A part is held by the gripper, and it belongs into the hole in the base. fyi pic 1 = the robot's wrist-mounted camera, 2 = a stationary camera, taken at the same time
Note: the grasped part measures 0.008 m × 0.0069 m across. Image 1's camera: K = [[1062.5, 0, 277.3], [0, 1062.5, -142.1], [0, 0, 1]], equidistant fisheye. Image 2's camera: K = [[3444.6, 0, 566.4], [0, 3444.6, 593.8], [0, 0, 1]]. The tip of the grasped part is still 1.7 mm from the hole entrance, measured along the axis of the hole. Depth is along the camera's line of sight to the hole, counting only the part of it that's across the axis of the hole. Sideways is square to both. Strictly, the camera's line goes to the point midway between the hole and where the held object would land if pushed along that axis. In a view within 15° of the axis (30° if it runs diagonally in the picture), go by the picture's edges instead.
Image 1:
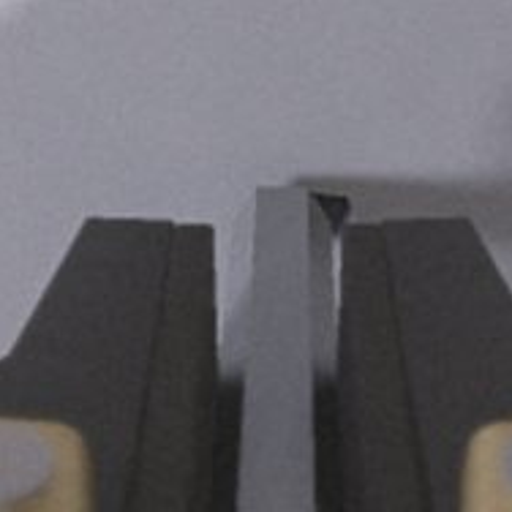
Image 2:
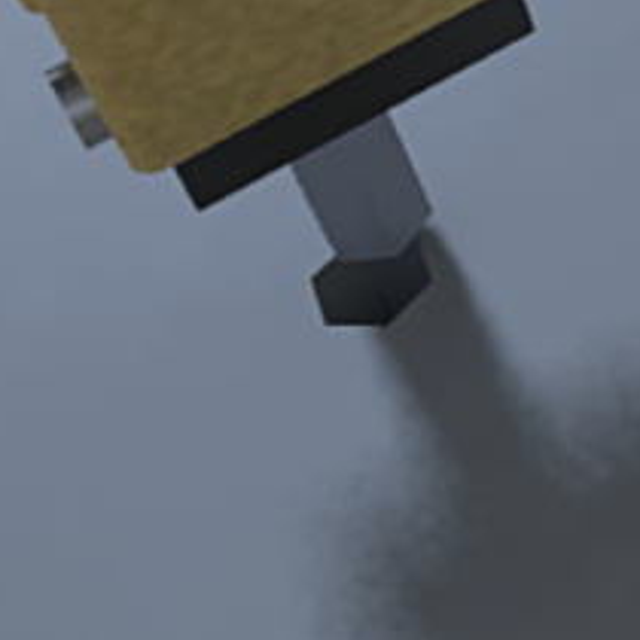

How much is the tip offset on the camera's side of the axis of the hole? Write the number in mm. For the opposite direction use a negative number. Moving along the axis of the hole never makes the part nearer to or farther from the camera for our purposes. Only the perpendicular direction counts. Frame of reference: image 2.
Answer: -2.8
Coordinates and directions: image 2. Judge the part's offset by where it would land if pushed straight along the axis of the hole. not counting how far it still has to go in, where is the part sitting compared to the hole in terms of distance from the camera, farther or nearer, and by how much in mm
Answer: farther, 2.8 mm
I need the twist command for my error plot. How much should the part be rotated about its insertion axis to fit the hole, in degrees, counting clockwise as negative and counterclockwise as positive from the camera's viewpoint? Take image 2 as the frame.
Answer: -8.7°
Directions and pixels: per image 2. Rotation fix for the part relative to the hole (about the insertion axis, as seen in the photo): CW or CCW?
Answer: CW
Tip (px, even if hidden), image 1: (281, 219)
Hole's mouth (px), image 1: (313, 230)
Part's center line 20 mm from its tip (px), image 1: (278, 380)
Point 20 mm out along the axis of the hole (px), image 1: (321, 388)
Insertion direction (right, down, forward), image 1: [0.00, -0.24, 0.97]
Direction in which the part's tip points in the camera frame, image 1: [0.01, -0.23, 0.97]
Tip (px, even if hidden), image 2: (377, 223)
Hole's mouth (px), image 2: (370, 280)
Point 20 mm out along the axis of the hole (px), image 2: (269, 74)
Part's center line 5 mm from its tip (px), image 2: (353, 172)
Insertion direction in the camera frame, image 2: [0.26, 0.55, 0.79]
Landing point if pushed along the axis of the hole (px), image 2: (385, 239)
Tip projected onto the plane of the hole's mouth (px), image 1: (281, 208)
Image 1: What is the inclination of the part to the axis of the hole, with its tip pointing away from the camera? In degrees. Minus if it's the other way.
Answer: 0.1
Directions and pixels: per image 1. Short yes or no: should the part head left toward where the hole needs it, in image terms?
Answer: No
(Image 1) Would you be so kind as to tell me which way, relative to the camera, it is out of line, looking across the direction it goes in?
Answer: Toward the camera
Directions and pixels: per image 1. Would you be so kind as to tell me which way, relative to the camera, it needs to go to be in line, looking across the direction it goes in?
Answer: Away from the camera
